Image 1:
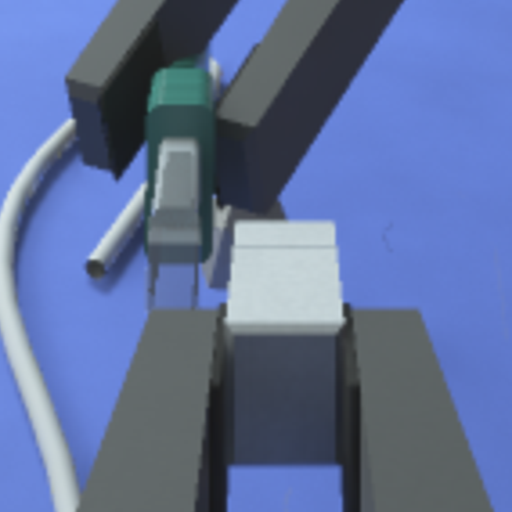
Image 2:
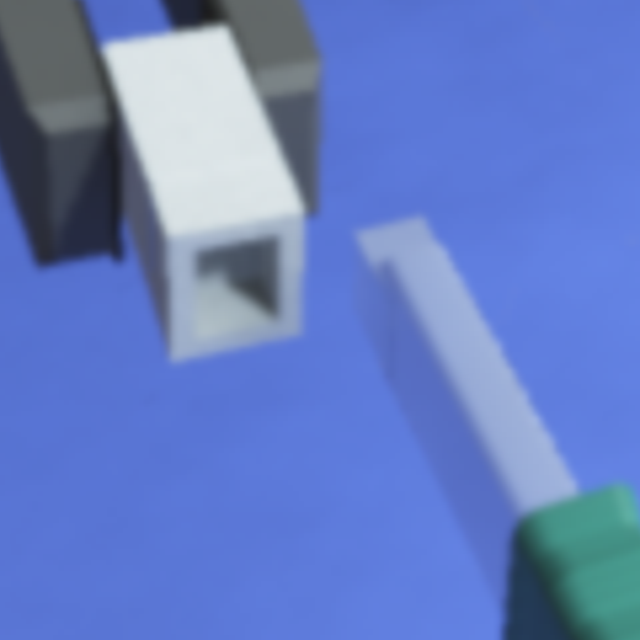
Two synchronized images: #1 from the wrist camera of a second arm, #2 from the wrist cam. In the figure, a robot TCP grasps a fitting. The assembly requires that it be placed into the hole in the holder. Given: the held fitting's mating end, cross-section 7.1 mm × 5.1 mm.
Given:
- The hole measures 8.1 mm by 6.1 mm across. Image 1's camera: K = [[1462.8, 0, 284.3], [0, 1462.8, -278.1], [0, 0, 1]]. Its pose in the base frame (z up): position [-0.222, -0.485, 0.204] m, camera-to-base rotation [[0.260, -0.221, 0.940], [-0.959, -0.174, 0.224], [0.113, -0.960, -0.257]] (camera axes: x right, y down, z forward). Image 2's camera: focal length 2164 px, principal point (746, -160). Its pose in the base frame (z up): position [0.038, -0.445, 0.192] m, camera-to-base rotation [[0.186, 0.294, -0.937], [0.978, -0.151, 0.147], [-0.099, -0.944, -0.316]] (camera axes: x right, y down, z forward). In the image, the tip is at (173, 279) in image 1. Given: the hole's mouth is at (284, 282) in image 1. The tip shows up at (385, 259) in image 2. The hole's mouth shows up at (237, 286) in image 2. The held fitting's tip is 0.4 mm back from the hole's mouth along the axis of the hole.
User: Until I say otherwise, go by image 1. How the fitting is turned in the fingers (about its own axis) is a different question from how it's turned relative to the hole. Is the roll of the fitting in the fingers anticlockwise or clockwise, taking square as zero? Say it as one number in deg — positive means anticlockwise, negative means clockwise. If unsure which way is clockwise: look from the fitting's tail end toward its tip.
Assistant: -8
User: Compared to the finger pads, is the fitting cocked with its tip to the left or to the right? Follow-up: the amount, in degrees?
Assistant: 26 degrees right
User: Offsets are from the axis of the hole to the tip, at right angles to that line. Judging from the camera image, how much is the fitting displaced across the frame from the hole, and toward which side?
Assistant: 10.6 mm toward the left
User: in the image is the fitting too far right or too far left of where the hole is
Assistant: too far left
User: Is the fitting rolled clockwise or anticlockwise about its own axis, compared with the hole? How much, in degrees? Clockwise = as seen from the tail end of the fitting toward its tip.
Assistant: 1 degree anticlockwise
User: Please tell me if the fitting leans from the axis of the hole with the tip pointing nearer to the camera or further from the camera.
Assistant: nearer
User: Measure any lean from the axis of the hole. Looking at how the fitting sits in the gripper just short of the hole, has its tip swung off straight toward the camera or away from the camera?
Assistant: Its tip has swung 2° toward the camera.
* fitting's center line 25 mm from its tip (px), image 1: (178, 202)
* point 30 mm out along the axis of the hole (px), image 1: (284, 183)
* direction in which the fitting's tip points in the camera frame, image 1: [0.05, -0.03, -1.00]
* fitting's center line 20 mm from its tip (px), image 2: (489, 457)
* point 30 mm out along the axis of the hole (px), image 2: (356, 609)
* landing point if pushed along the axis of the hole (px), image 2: (384, 256)
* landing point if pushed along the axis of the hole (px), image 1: (172, 281)
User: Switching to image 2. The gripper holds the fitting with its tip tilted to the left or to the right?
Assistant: The tip is tilted to the left.
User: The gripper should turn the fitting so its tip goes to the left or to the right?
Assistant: So the tip goes to the right.
